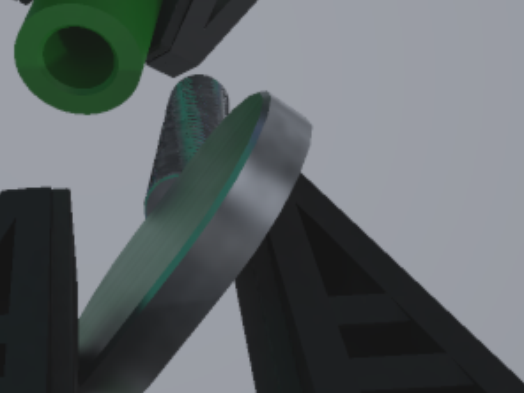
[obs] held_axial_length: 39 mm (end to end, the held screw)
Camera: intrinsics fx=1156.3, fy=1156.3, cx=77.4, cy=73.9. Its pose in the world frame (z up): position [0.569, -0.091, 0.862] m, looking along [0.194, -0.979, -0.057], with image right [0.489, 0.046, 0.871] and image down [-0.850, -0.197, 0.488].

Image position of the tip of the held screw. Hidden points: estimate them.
(199, 102)
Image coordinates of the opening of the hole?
(77, 60)
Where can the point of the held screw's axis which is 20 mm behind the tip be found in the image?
(185, 188)
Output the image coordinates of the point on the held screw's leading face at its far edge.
(190, 128)
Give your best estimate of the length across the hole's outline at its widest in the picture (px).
73 px
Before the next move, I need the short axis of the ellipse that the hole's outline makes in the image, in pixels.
60 px
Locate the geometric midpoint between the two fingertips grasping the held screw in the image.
(152, 228)
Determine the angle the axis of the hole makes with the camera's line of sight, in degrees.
34 degrees
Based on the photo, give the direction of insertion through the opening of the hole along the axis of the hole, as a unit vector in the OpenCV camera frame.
[0.20, -0.54, 0.82]
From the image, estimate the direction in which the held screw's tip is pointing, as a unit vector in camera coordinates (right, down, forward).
[0.14, -0.26, 0.95]
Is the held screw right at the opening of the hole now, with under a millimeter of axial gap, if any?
yes
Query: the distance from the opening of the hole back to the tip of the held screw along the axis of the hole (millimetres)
1 mm
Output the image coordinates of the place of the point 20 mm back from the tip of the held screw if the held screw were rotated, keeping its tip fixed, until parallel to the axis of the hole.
(166, 265)
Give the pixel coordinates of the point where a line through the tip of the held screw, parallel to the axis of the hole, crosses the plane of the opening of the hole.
(200, 96)
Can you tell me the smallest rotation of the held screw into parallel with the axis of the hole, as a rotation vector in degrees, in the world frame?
[5, 2, 17]
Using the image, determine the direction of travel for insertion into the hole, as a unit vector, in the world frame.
[0.71, -0.69, -0.14]
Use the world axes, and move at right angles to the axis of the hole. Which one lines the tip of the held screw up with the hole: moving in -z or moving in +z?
-z
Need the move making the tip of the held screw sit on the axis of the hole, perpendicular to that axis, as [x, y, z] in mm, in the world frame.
[-2.4, -0.4, -10.3]
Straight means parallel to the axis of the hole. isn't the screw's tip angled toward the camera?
no
